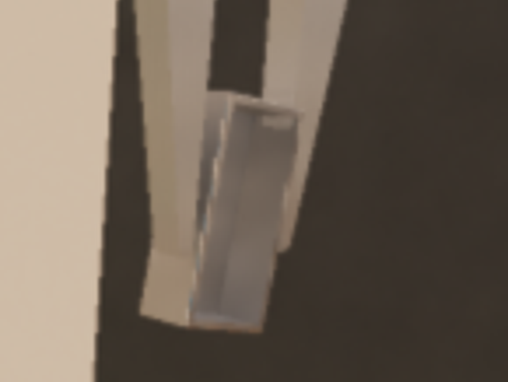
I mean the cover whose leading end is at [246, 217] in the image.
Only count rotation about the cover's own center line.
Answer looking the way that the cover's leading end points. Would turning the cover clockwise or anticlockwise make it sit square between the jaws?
clockwise

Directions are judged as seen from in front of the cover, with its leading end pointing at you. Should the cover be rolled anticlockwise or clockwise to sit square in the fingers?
anticlockwise

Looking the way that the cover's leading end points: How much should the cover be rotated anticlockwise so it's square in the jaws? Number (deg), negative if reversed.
-8
